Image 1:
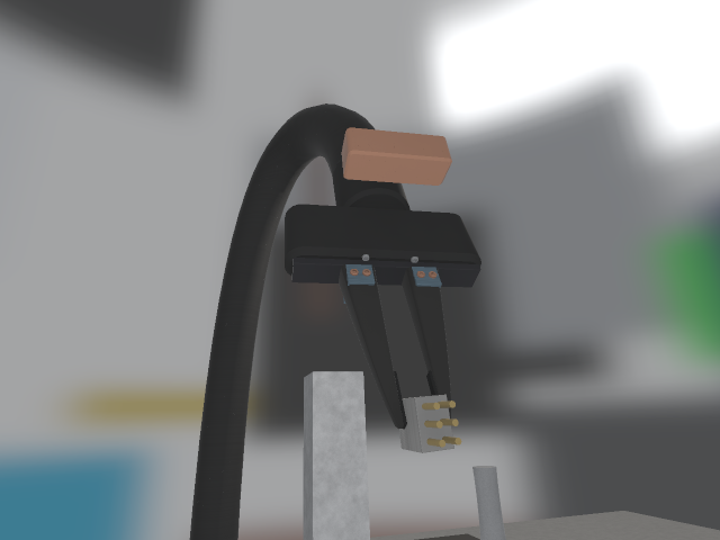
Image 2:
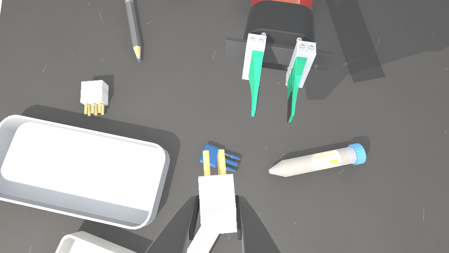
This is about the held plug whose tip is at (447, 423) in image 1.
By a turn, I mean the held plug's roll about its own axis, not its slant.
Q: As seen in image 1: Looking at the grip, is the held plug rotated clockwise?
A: No
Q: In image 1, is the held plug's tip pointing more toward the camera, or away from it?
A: Toward
